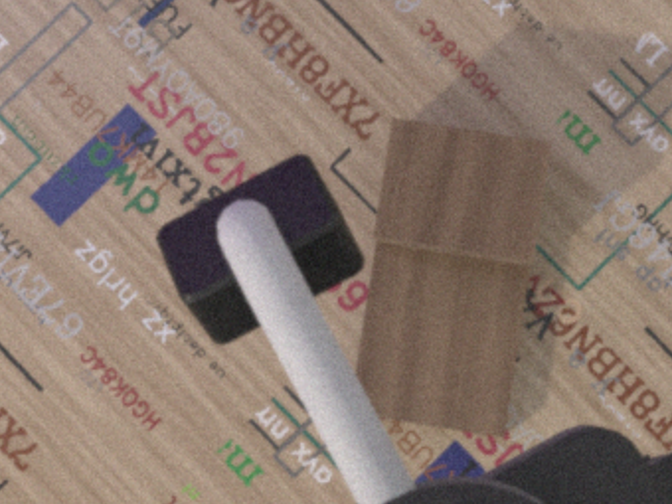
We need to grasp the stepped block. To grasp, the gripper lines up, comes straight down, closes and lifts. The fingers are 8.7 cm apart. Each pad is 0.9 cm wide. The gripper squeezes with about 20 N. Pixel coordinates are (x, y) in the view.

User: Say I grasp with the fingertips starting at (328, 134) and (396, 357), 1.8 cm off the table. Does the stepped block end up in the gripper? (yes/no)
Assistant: no
